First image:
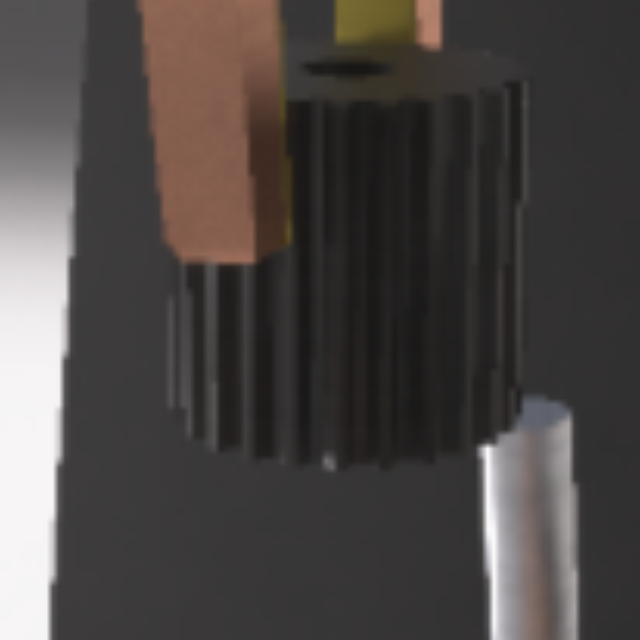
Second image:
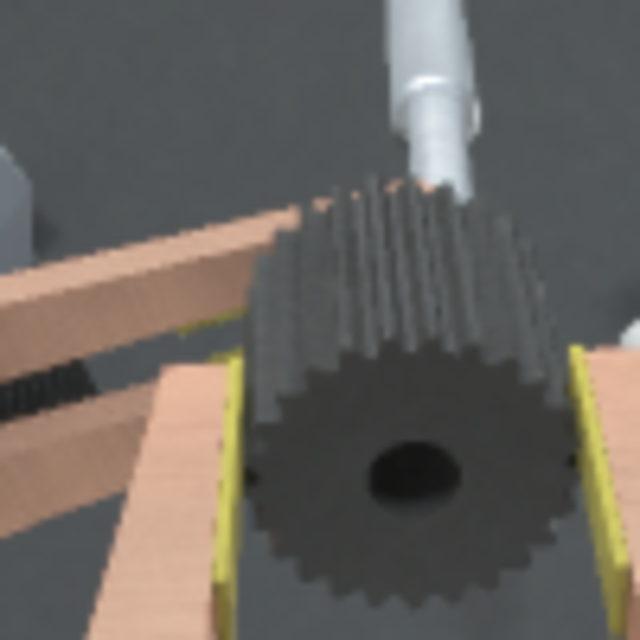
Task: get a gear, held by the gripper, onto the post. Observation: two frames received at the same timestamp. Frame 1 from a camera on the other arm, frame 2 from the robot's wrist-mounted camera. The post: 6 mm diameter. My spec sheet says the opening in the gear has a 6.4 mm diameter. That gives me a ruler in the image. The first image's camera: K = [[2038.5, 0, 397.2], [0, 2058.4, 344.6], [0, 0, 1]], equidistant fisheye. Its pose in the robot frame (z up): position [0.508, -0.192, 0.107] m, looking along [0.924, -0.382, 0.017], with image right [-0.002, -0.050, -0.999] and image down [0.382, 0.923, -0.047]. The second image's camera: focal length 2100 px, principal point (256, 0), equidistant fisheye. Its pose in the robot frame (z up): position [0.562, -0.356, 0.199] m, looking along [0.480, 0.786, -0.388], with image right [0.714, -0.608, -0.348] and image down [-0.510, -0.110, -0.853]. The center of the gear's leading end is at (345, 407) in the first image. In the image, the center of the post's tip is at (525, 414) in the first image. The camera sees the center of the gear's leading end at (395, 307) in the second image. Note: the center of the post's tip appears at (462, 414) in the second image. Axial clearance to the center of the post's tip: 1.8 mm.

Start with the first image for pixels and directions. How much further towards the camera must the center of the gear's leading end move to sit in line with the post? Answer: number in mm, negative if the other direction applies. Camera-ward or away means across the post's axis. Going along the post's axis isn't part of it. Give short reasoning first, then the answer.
The first image: leading end at (345, 407), post at (525, 414)
The second image: leading end at (395, 307), post at (462, 414)
Let g be the gap along the axis, d the offset away from the first image's camera, and s the offset to the right in the first image
s ≈ -11.9 mm
In the first image it looks 1.0 mm out along the axis: 0.94 g + 0.35 d + 0.02 s = 1.0
In the second image it looks -4.4 mm across the axis (right is positive): 0.96 d + 0.27 s = -4.4
Solving: g = 1.8 mm, d = -1.2 mm
Answer: -1.2
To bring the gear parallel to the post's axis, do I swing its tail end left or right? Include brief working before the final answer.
Leading end at (345, 407)
20 mm back along its center line: (348, 105)
If it were straight, that would be at (322, 107)
The difference has a component of 25.9 px right
At about 15.81 px/mm, that's 25.9 / 15.81 = 1.6 mm
Its tail end leans asin(1.6 / 20) = 5° that way, so its leading end points left
Answer: left
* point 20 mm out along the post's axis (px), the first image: (510, 118)
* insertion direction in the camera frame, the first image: [0.07, 0.95, 0.31]
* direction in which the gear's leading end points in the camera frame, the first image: [-0.02, 0.95, 0.30]
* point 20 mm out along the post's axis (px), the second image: (474, 554)
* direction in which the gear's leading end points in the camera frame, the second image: [0.00, -0.39, 0.92]
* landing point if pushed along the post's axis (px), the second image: (394, 296)
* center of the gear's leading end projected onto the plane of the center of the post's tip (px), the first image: (347, 432)
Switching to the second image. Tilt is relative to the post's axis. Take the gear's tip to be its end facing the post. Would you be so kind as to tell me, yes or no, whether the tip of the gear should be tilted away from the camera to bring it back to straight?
Yes
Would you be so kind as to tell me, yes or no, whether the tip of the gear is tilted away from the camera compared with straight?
No
